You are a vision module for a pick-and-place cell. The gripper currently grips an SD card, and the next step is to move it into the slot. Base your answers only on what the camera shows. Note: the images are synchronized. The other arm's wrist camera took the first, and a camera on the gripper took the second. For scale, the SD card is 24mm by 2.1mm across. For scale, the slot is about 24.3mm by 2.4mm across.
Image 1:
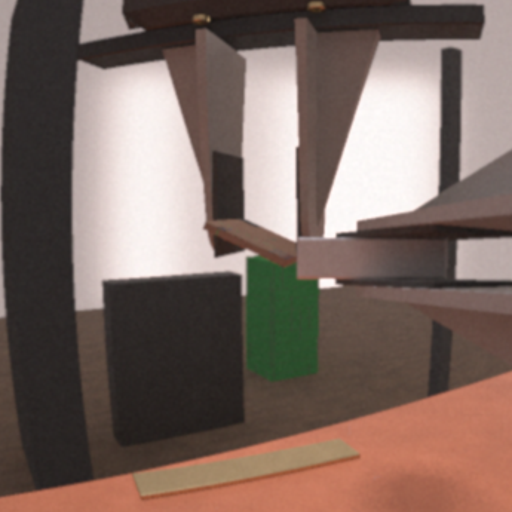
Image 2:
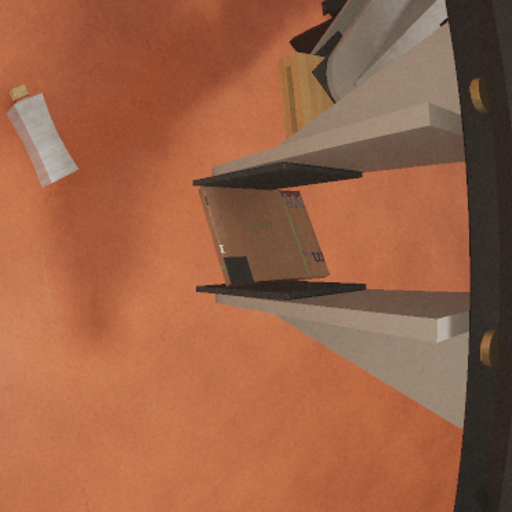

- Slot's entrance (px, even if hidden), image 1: [377, 260]
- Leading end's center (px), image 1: [243, 243]
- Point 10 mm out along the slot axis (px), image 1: [379, 261]
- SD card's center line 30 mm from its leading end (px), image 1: [276, 237]
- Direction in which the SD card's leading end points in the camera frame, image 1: [-0.15, 0.12, -0.98]
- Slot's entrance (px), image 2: [292, 109]
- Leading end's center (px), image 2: [312, 233]
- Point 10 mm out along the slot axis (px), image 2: [262, 106]
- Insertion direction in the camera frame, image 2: [0.87, -0.08, 0.48]
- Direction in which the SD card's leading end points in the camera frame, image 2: [0.82, -0.03, 0.58]
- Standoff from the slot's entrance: 0.3 mm
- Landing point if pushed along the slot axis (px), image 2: [313, 233]
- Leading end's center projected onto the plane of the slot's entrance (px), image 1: [243, 243]
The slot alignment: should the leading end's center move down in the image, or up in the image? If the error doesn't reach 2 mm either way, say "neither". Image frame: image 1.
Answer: Down
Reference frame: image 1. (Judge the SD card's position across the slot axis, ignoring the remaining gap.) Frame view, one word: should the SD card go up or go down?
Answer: down
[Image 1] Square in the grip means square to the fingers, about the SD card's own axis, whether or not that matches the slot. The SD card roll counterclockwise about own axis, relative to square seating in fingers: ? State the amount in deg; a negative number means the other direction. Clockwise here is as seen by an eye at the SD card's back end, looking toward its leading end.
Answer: 24.0
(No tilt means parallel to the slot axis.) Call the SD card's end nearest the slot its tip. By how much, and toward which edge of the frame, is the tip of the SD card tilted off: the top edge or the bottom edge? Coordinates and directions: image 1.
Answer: 6.2° toward the bottom edge
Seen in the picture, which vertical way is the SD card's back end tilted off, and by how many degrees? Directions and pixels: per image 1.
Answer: Up, 6.2°
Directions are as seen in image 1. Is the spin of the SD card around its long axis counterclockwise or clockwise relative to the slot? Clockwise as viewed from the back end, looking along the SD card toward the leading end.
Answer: Counterclockwise
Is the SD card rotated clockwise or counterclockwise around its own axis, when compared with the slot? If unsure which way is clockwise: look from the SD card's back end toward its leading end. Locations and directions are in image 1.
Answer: Counterclockwise
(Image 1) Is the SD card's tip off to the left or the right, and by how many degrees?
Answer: The left, 3.0°
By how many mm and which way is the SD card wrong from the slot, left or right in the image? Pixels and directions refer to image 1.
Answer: 33.7 mm left
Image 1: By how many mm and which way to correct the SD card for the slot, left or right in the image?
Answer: 33.7 mm right
